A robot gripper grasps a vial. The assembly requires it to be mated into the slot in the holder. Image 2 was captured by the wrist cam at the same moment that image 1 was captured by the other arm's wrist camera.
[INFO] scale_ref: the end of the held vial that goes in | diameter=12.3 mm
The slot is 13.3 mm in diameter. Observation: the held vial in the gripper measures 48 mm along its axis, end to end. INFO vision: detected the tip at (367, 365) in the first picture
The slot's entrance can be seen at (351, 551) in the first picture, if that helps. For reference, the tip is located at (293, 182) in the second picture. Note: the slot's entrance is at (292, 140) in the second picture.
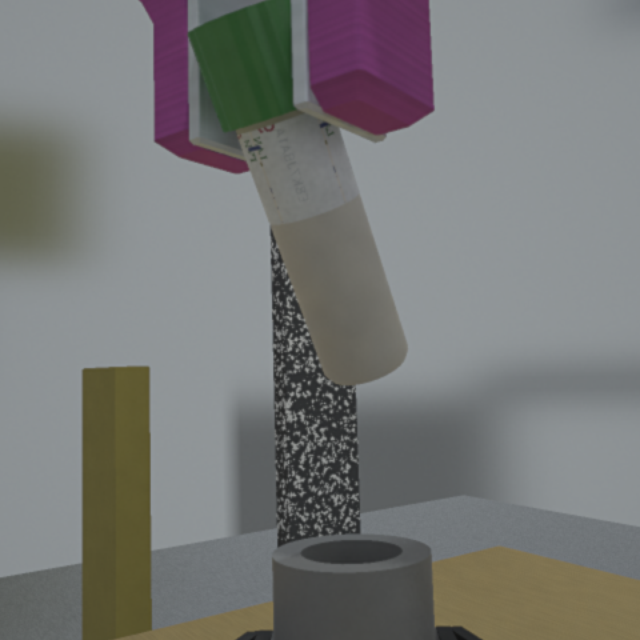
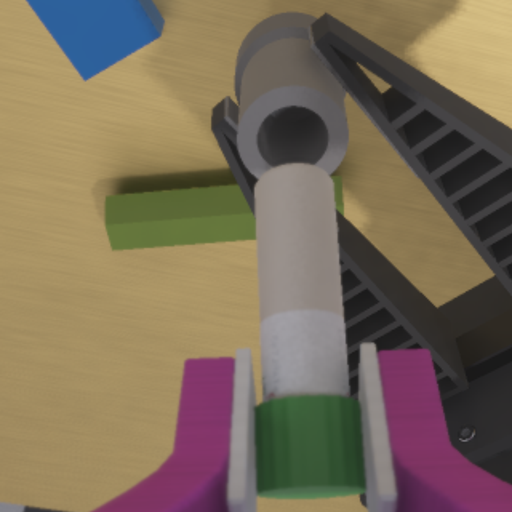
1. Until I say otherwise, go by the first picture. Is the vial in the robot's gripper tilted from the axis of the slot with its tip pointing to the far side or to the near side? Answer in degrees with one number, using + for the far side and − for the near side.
25
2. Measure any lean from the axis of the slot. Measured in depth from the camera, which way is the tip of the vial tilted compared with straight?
Away from the camera
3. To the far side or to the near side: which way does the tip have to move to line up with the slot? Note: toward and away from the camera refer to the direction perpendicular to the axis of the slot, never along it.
near side
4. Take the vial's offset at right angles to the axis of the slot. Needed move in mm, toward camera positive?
4.4 mm
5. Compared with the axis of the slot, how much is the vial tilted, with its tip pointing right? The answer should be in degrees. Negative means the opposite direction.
16
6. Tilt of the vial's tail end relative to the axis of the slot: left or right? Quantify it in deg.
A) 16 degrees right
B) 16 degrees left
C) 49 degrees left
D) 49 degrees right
B
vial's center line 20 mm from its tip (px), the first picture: (322, 231)
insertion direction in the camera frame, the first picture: [0.03, 0.99, -0.11]
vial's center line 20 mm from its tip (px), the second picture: (300, 301)
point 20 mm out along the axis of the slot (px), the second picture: (294, 197)
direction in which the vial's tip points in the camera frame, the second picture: [-0.03, -0.95, 0.30]
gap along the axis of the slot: 24.1 mm
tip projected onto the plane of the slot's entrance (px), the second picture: (291, 112)
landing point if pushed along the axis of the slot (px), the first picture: (374, 542)
